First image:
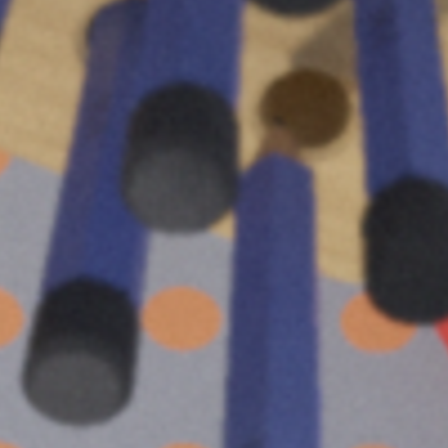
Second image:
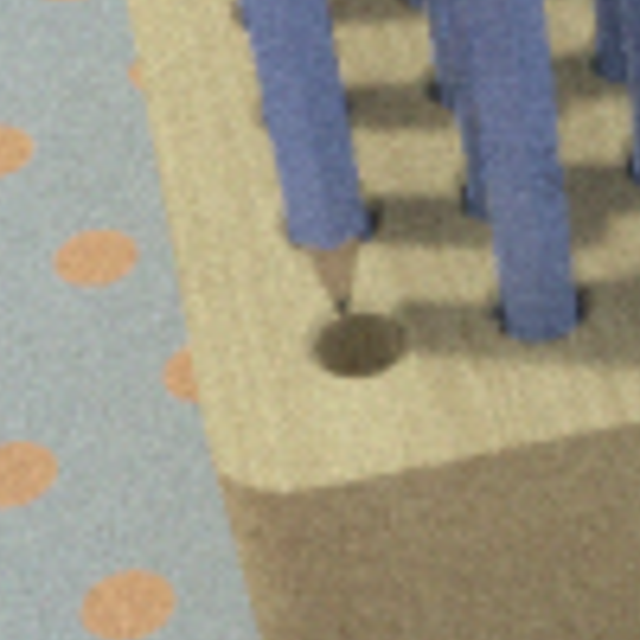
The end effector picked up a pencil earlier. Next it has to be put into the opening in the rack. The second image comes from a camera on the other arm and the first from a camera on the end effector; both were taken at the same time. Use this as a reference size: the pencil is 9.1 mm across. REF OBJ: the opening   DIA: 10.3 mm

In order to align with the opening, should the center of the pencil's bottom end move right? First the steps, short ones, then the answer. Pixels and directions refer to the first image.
Leading end at (278, 120), opening at (305, 114)
Gap along the axis ≈ 1.7 mm
Pushed straight in, it lands at (278, 113)
Its miss has a component of 27.3 px left
Scale that way ≈ 9.27 px/mm
Offset = 27.3 / 9.27 = 2.9 mm
Final answer: yes
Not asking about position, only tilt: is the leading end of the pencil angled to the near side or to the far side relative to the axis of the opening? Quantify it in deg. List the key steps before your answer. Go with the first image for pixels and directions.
Leading end at (278, 120)
50 mm back along its center line: (273, 417)
If it were straight, that would be at (273, 417)
The difference has a component of 0.0 px to the far side
At about 9.42 px/mm, that's 0.0 / 9.42 = 0.0 mm
Its tail end leans asin(0.0 / 50) = 0° that way
Final answer: 0 degrees
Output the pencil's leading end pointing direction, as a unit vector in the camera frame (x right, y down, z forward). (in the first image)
[-0.01, -0.48, 0.88]
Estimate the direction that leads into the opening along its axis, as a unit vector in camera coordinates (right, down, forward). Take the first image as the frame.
[-0.01, -0.48, 0.88]
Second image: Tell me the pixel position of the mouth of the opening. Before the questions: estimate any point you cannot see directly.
(359, 338)
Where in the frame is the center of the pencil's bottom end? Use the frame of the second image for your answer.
(344, 312)
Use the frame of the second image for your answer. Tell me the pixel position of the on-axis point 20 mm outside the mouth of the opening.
(334, 207)
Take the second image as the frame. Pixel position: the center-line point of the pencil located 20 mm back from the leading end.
(317, 180)
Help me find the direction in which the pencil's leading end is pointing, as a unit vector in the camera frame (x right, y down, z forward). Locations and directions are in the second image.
[-0.05, 0.66, 0.75]
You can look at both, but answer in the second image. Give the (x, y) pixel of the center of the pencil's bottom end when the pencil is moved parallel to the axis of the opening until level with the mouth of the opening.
(346, 323)
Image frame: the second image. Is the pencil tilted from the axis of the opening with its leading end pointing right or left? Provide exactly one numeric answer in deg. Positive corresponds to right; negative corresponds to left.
0
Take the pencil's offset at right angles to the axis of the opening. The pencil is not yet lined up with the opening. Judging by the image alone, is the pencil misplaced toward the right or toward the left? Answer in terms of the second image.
Toward the left
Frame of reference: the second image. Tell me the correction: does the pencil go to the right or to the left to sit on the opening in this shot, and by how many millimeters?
To the right, 1.1 millimeters
